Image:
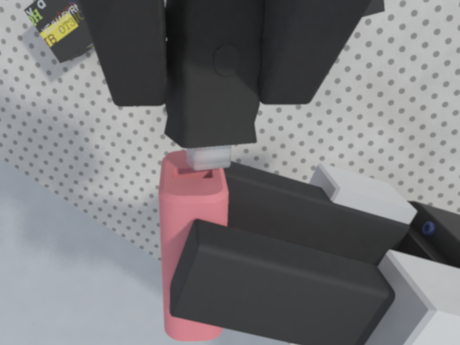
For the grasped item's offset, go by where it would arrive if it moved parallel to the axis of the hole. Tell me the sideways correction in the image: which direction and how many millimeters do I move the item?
Left, 4 mm
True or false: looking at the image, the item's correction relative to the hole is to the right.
False
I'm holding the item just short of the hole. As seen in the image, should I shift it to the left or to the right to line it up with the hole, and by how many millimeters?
To the left, 4 mm
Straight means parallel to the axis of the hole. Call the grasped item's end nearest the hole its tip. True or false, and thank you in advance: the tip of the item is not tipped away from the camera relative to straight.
True
